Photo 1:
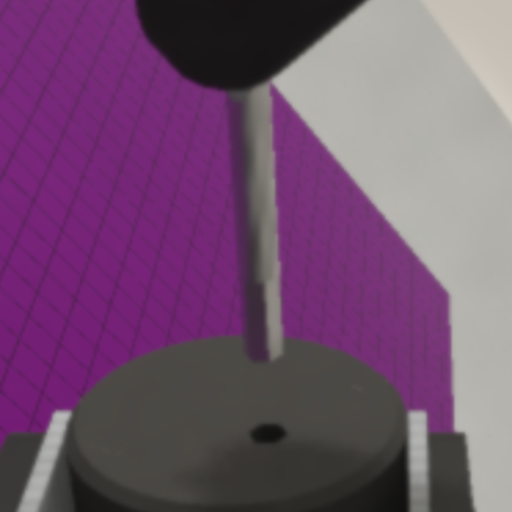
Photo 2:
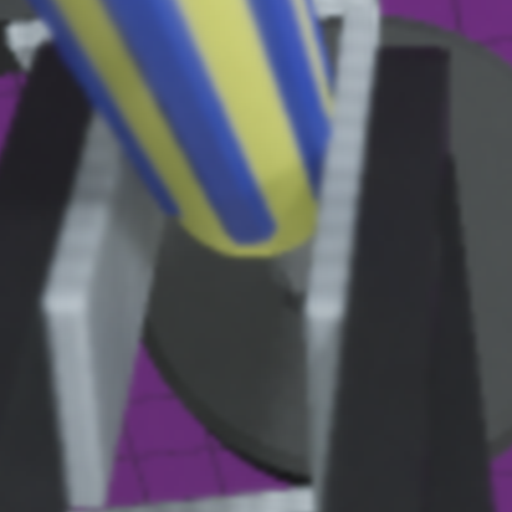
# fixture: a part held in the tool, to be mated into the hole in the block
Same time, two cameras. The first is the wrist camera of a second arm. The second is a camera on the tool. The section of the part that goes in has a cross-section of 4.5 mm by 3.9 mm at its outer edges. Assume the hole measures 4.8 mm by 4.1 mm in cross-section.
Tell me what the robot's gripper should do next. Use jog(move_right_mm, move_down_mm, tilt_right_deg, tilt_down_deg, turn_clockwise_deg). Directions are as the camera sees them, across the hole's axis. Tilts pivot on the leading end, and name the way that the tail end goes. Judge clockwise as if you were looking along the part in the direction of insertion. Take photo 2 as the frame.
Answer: jog(0.0, 0.0, 0, 0, 0)
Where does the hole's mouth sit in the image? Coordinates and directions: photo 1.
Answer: (268, 433)
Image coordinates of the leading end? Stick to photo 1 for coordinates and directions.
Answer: (263, 354)
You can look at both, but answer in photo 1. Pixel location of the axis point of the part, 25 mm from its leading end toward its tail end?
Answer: (250, 140)
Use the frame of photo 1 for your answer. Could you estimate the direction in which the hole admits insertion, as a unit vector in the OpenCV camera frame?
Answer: [0.00, 0.82, 0.57]
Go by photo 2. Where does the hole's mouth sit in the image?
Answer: (308, 291)
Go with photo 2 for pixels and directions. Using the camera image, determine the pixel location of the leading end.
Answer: (298, 268)
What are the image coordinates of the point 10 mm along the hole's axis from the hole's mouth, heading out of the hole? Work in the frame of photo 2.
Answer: (298, 269)
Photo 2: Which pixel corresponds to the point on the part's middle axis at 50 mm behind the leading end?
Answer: (232, 117)
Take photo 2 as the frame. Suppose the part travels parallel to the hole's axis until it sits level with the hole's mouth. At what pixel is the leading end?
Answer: (308, 291)
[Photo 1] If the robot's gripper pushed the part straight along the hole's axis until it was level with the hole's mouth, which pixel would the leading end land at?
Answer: (268, 433)
